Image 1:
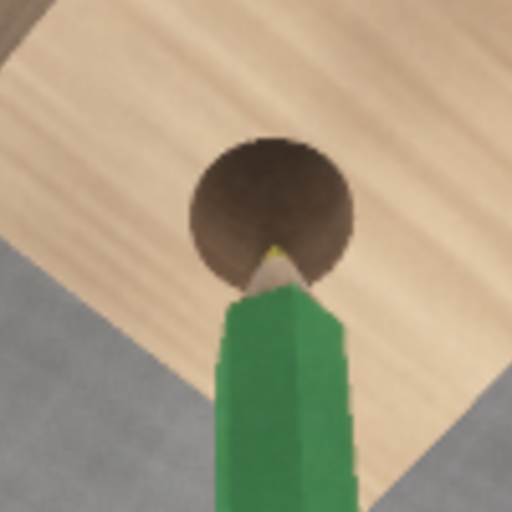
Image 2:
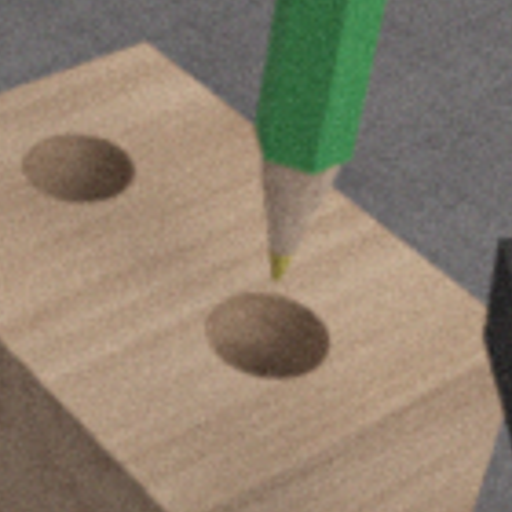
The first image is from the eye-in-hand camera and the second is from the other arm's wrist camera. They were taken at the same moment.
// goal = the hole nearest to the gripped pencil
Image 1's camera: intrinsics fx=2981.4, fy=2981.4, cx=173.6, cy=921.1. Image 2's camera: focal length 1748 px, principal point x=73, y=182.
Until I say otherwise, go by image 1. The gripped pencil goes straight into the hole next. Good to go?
Yes. It's lined up and straight, so guide it straight in.
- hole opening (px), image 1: x=271, y=217
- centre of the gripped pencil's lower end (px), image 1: x=275, y=252
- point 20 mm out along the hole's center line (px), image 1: x=275, y=334
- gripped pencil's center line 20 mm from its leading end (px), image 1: x=280, y=376
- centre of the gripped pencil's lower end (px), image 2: x=276, y=278
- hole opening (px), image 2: x=267, y=334
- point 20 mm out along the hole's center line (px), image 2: x=299, y=164
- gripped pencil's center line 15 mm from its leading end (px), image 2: x=301, y=146
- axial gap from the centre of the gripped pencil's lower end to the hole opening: 7 mm
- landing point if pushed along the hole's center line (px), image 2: x=265, y=333
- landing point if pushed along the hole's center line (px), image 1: x=274, y=215
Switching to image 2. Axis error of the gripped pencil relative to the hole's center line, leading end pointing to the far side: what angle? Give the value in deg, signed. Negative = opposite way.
0
